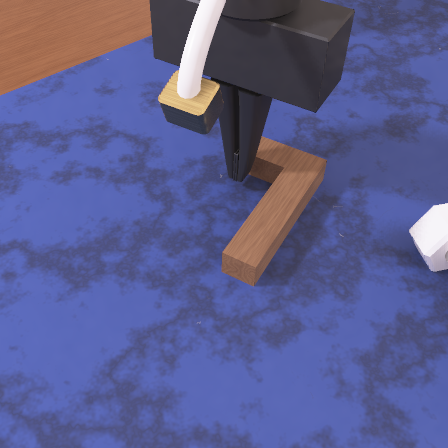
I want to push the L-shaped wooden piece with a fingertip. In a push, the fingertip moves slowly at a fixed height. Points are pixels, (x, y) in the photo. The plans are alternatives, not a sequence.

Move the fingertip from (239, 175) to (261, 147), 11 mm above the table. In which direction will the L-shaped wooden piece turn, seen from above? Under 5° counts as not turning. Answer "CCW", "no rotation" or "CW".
CW

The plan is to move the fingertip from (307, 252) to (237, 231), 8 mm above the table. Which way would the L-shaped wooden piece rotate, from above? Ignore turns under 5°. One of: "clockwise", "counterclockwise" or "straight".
clockwise

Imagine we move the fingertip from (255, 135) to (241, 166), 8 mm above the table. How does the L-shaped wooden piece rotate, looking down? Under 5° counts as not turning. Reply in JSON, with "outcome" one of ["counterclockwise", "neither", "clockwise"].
{"outcome": "counterclockwise"}

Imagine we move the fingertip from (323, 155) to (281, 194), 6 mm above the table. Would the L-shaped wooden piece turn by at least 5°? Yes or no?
No

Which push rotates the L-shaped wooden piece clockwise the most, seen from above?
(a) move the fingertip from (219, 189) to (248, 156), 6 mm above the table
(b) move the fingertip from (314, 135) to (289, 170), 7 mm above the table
(a)
